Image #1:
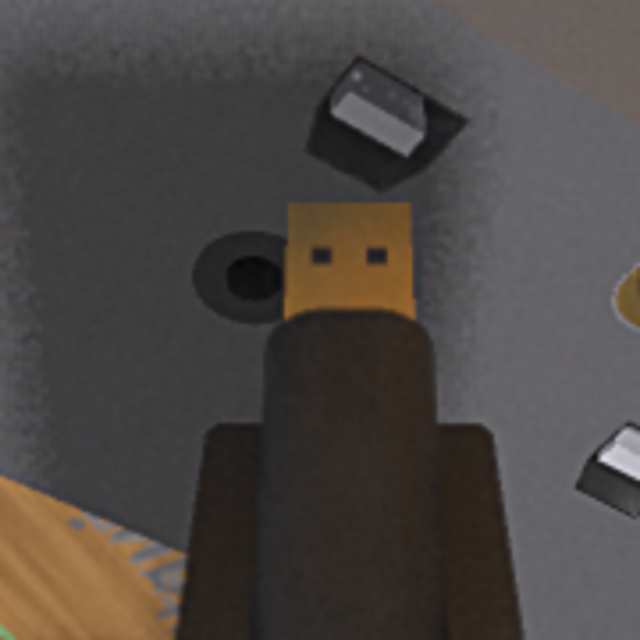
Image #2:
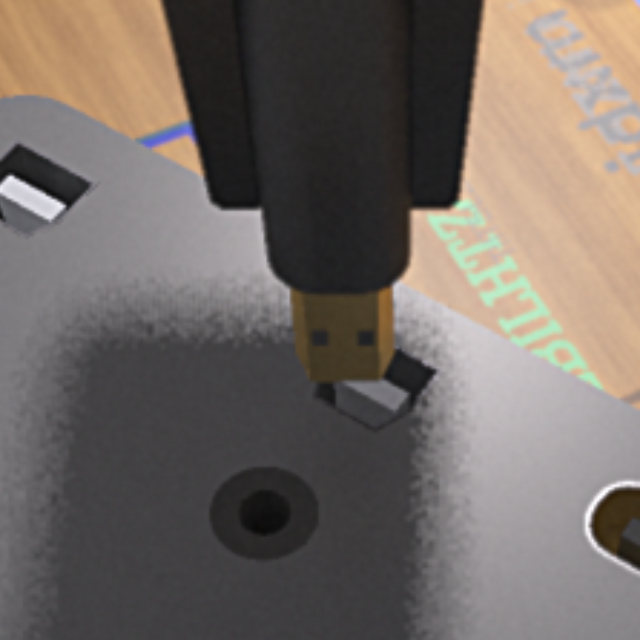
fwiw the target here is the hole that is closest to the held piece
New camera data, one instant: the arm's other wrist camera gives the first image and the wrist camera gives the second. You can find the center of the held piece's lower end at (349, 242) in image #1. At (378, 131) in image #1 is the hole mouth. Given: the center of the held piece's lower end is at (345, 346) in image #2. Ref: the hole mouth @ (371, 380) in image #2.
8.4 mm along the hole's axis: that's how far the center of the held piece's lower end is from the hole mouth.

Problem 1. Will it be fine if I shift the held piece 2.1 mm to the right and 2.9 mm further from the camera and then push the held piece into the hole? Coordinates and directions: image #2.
No. Turn the held piece 34° clockwise, as seen from its tail end. Then make that move, and guide it straight in.
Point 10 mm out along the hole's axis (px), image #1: (380, 223)
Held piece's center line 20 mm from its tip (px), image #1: (349, 456)
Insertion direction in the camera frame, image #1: [0.00, -0.74, 0.67]
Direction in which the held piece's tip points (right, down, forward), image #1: [0.00, -0.74, 0.67]
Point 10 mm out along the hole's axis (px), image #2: (368, 303)
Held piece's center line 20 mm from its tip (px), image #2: (334, 161)
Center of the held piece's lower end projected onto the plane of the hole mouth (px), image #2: (348, 408)
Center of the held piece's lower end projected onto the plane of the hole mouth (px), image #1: (349, 166)
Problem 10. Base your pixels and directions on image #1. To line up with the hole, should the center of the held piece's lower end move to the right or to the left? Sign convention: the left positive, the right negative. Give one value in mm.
-2.1
